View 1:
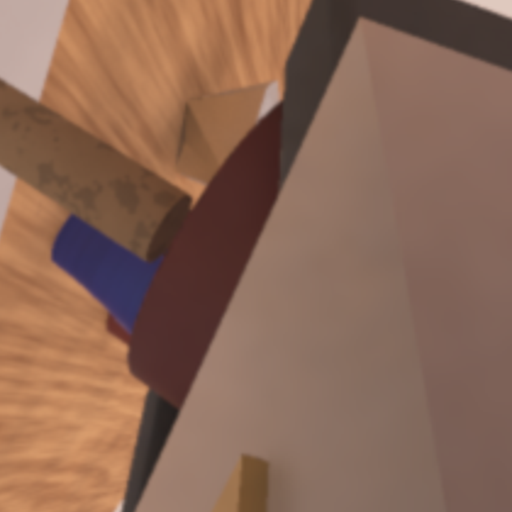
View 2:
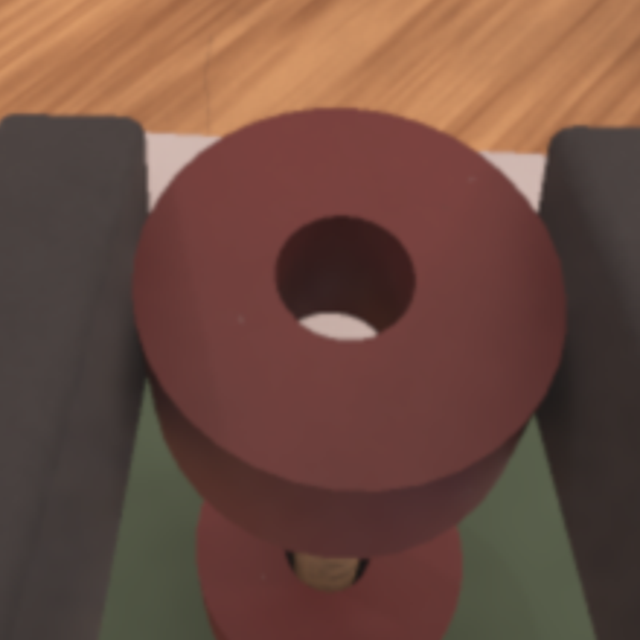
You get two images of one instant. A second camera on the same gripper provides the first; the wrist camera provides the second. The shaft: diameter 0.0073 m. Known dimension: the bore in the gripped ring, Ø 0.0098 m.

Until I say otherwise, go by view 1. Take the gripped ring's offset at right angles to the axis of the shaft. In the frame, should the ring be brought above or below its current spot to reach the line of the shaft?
Below

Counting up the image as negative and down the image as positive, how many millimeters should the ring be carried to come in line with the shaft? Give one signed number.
+2.3 mm

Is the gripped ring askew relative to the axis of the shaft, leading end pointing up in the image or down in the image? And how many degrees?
0°

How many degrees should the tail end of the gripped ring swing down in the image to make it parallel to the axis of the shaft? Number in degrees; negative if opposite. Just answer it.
0

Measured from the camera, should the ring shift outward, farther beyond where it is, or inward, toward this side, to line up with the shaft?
Inward

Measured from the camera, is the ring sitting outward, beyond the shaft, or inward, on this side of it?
Outward
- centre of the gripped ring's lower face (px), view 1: (225, 233)
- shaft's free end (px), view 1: (169, 228)
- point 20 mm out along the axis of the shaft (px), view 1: (361, 350)
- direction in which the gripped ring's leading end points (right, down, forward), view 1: [-0.82, -0.49, 0.28]
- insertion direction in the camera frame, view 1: [-0.83, -0.49, 0.28]
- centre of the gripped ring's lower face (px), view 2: (333, 368)
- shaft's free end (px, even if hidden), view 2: (347, 414)
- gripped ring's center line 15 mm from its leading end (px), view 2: (344, 279)
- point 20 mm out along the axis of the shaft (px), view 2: (363, 301)
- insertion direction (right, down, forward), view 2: [0.06, 0.61, 0.79]
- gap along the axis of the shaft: 4.4 mm
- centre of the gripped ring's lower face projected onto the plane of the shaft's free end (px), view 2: (330, 390)
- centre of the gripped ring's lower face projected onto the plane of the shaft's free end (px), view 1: (185, 208)
